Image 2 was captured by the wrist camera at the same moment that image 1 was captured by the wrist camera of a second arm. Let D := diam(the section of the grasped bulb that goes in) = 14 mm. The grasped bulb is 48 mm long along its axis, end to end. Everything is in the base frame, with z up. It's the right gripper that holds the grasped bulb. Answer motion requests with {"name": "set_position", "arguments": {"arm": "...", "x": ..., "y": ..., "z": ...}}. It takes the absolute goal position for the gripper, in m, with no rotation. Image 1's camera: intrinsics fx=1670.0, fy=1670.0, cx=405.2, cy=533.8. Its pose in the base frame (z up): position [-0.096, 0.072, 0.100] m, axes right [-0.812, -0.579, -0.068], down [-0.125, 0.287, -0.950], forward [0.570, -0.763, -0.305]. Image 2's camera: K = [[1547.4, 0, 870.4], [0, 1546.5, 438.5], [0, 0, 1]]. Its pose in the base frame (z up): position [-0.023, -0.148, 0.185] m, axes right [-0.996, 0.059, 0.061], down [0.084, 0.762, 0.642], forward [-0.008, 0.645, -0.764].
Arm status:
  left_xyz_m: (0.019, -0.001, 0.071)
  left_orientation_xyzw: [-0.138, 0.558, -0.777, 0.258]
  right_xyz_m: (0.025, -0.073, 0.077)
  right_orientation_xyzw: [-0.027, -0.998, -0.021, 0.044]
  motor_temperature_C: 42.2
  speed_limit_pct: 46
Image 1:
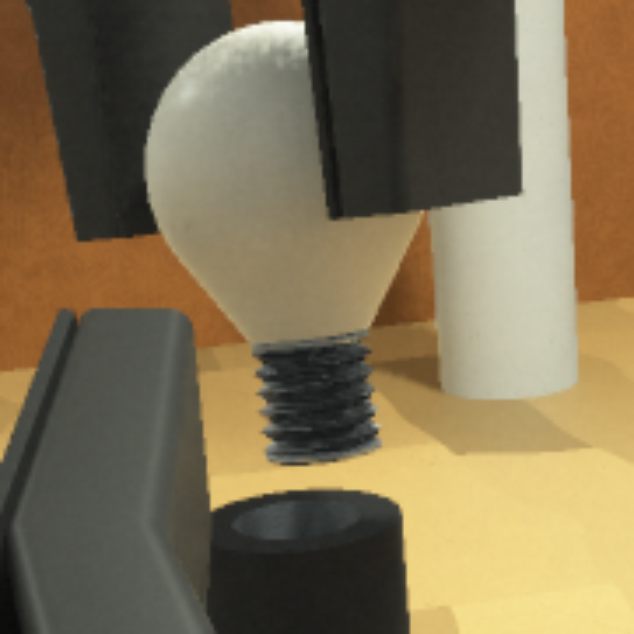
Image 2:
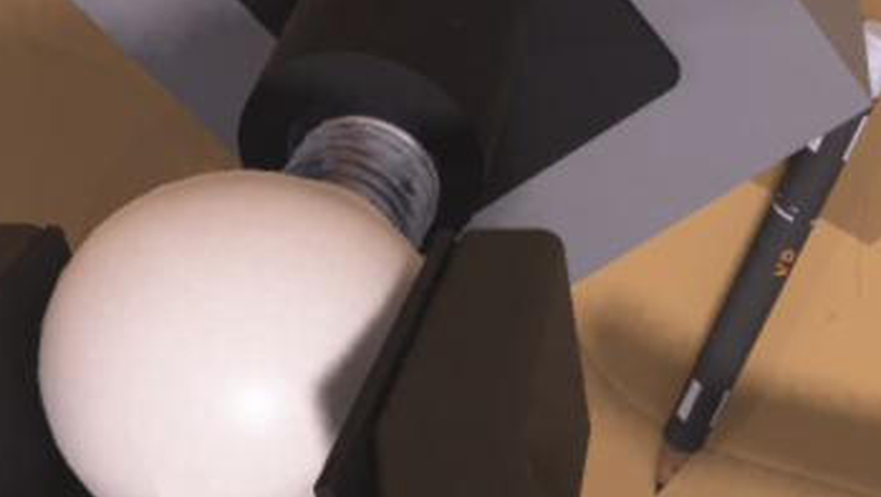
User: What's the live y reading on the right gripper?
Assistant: -0.073 m
